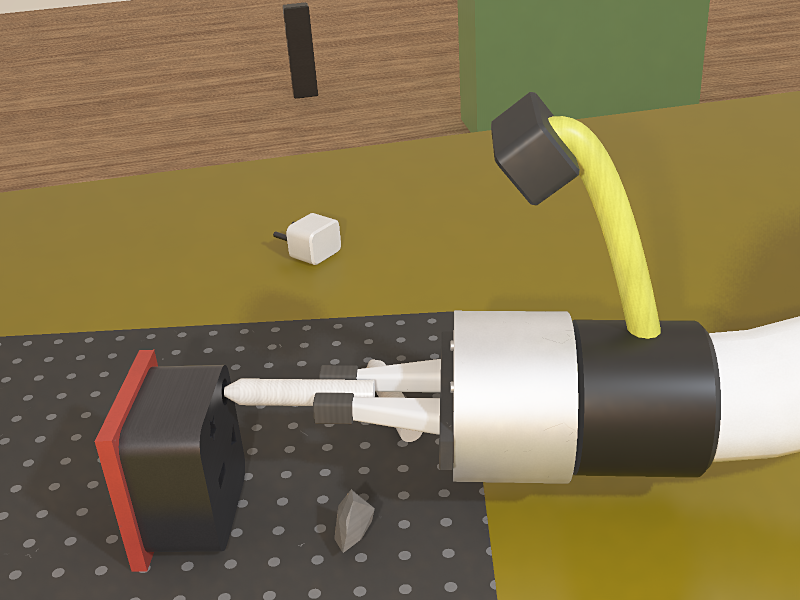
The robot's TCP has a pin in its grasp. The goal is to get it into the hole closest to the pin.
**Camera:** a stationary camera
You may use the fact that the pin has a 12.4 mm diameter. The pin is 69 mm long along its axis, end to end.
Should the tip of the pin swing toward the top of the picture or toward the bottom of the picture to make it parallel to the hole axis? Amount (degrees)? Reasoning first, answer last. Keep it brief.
Tip at [225, 391]
50 mm back along its center line: [331, 392]
If it were straight, that would be at [331, 389]
The difference has a component of 4.0 px toward the bottom of the picture
At about 2.17 px/mm, that's 4.0 / 2.17 = 1.8 mm
Its back end leans asin(1.8 / 50) = 2° that way, so its tip points toward the top of the picture
Final answer: down, 2°

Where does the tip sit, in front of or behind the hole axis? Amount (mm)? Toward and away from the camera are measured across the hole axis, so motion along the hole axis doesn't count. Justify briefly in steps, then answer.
Tip at [225, 391], hole at [225, 391]
Gap along the axis ≈ 0.2 mm
Pushed straight in, it lands at [224, 391]
Its miss has a component of 0.4 px toward the viewer
Scale that way ≈ 0.53 px/mm
Offset = 0.4 / 0.53 = 0.8 mm
Final answer: in front, 0.8 mm

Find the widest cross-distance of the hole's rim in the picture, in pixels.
27 px

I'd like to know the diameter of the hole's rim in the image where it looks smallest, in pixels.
7 px

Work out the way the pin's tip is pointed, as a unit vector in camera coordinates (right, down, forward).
[-1.00, -0.01, 0.05]

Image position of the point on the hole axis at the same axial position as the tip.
[225, 391]
